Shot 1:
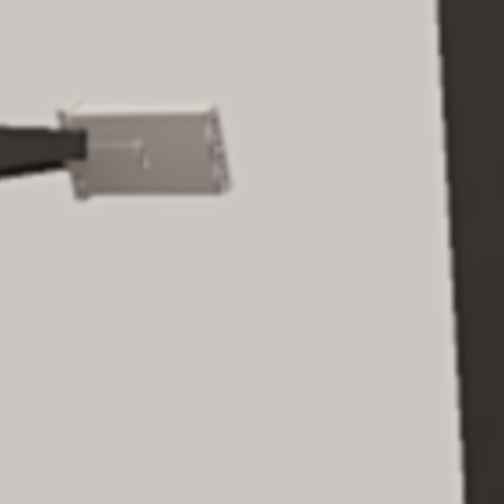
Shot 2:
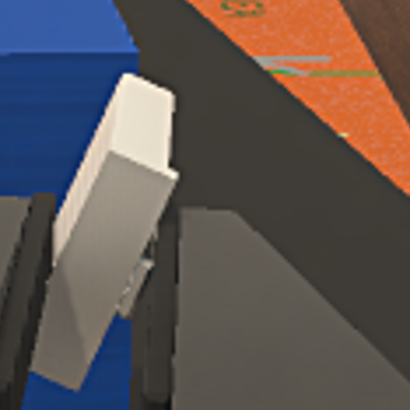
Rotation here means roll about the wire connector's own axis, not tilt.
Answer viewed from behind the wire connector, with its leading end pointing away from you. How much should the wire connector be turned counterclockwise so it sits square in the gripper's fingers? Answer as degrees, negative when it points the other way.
21

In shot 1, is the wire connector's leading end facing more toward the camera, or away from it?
Toward
